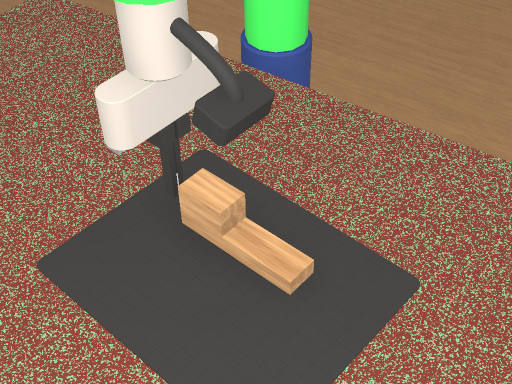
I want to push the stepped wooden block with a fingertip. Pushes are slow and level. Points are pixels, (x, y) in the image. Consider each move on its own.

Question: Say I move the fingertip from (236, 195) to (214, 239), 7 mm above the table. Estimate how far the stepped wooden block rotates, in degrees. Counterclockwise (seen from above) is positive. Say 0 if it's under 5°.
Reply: 25

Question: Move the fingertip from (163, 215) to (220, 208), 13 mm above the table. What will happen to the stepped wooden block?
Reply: It slides, and turns clockwise by about 30° (seen from above).

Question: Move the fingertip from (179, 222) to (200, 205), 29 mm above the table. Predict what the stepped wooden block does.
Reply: It slides, and turns clockwise by about 10° (seen from above).

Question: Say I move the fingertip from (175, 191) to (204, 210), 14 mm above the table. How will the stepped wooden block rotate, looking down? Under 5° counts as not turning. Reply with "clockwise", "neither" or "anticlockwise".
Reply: neither

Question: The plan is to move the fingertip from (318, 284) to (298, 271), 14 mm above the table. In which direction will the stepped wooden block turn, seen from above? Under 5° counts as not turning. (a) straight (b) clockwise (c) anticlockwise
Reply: a

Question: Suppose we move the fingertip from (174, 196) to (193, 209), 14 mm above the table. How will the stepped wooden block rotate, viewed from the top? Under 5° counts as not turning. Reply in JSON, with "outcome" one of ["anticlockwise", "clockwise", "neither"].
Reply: {"outcome": "neither"}

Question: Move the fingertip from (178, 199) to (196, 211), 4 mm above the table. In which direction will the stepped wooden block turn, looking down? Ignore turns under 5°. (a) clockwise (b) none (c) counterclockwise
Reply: b
